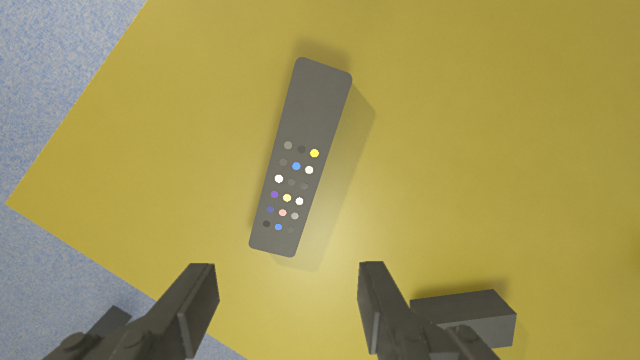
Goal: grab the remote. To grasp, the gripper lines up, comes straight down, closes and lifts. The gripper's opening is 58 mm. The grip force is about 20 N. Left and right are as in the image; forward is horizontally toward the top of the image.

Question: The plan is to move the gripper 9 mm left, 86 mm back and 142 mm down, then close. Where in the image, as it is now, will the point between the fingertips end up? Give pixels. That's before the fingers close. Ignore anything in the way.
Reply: (294, 254)

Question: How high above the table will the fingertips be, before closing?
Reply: 7 mm

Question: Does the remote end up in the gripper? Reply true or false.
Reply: false

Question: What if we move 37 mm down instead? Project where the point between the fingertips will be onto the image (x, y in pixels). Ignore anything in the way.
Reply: (293, 233)

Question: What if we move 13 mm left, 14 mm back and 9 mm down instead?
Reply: (263, 292)

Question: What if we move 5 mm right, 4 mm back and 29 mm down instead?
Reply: (303, 248)

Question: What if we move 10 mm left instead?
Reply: (263, 281)

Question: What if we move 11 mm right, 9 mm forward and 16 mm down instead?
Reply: (315, 240)

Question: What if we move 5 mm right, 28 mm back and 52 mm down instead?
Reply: (304, 260)

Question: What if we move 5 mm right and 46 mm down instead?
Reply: (303, 226)

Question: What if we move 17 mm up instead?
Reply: (283, 315)
